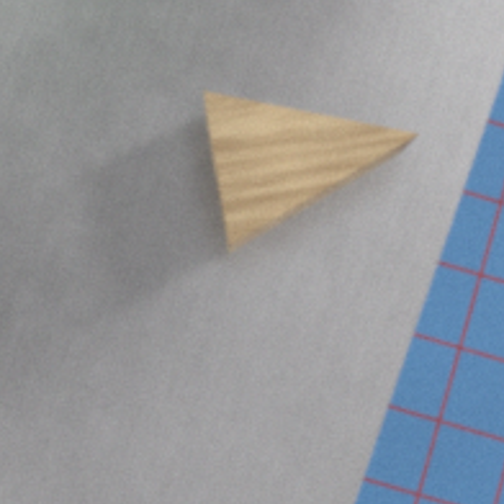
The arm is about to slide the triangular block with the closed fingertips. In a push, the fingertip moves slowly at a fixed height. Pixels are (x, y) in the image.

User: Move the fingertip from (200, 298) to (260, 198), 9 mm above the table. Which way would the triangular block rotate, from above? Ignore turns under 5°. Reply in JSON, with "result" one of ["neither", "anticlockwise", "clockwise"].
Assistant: {"result": "neither"}
